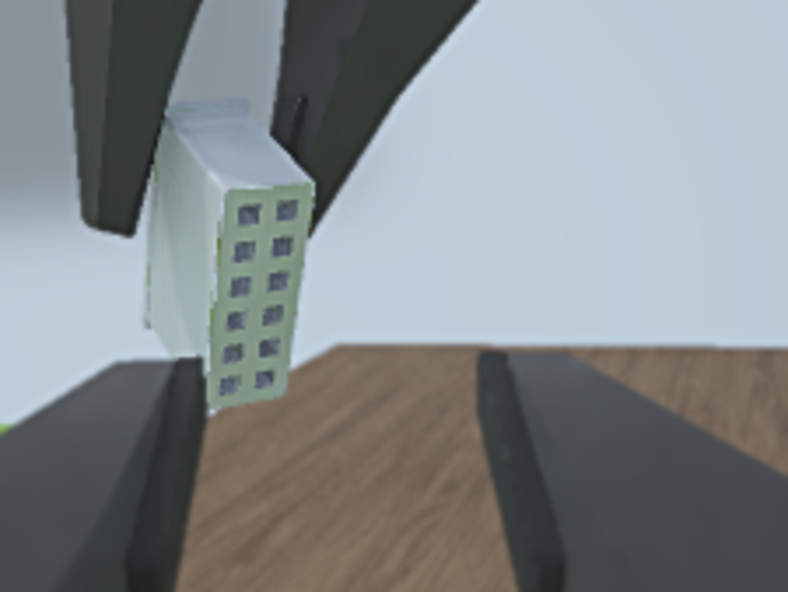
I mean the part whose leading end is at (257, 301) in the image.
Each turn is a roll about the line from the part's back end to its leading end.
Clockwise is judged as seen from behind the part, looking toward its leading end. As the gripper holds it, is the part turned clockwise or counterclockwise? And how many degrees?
clockwise, 20°
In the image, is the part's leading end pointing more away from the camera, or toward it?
toward
